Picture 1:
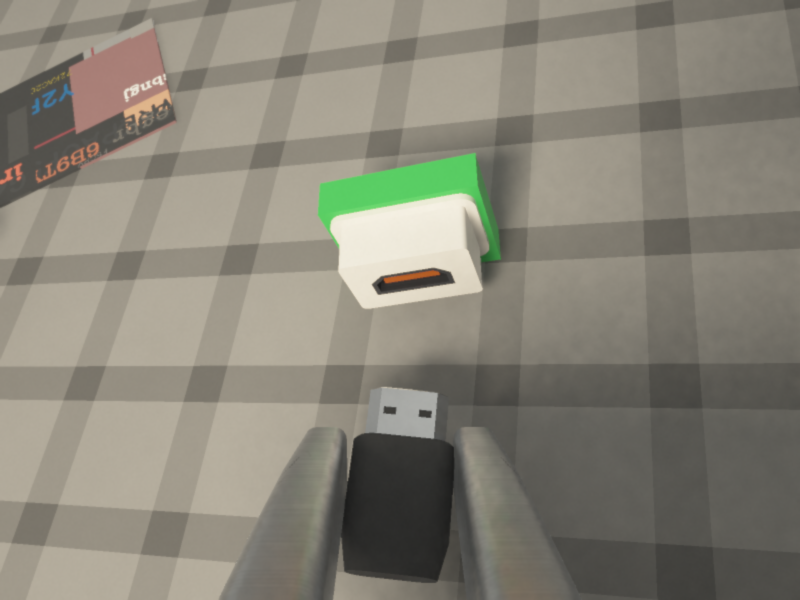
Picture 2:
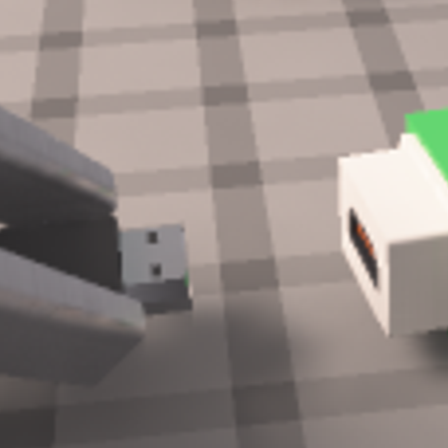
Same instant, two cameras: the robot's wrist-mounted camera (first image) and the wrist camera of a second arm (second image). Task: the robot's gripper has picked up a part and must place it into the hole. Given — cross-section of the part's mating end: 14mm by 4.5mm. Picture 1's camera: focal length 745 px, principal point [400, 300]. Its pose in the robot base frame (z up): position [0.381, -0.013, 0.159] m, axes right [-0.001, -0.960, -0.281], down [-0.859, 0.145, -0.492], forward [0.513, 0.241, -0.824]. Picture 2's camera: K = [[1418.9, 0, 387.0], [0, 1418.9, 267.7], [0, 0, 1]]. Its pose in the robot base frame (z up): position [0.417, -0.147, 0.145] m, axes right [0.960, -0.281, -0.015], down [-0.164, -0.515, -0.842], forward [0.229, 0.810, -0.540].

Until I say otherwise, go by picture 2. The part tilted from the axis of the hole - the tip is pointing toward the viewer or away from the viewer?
toward
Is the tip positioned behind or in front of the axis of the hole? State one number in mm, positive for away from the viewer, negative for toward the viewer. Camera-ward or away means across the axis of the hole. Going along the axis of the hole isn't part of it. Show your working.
Picture 2: tip at [187, 261], hole at [363, 245]
Picture 1: tip at [409, 393], hole at [411, 280]
Let g be the gap along the axis, d the offset away from picture 2's camera, and s the offset downward in picture 2
s ≈ -1.8 mm
In picture 2 it looks 24.3 mm out along the axis: 0.98 g + 0.22 d = 24.3
In picture 1 it looks -0.6 mm across the axis (right is positive): -0.68 d + 0.74 s = -0.6
Solving: g = 25.0 mm, d = -1.1 mm
Final answer: -1.1
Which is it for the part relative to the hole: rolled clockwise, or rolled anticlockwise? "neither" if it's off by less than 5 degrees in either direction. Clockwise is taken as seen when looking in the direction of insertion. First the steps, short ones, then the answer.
Across its tip, its midline runs from [183, 224] to [191, 299]
Matched to the hole, that would run from [184, 235] to [189, 288]
So it's rolled about 16° clockwise
Final answer: clockwise
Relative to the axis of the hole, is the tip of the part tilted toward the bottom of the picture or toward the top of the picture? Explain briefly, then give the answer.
Tip at [187, 261]
10 mm back along its center line: [114, 270]
If it were straight, that would be at [114, 273]
The difference has a component of 2.8 px toward the top of the picture
At about 7.3 px/mm, that's 2.8 / 7.3 = 0.4 mm
Its tail end leans asin(0.4 / 10) = 2° that way, so its tip points toward the bottom of the picture
Final answer: down
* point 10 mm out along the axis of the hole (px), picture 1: [412, 324]
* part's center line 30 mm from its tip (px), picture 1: [391, 569]
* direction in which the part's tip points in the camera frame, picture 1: [0.10, -0.88, 0.46]
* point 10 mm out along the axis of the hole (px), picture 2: [295, 256]
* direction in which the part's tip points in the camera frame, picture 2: [0.99, -0.13, 0.11]
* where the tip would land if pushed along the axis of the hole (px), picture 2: [362, 232]
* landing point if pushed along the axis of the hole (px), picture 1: [408, 274]
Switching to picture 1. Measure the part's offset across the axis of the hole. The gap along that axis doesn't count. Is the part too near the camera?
Yes
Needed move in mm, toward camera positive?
-2.1 mm
